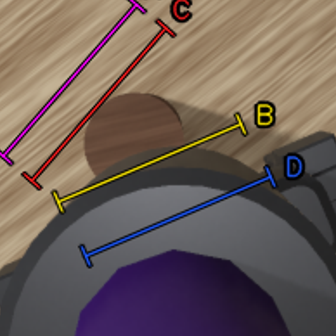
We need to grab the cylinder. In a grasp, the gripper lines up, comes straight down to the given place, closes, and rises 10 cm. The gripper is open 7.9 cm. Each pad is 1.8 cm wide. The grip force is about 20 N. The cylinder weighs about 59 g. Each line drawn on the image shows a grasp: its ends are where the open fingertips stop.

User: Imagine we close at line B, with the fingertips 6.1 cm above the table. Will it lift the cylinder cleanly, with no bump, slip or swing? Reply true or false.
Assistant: true
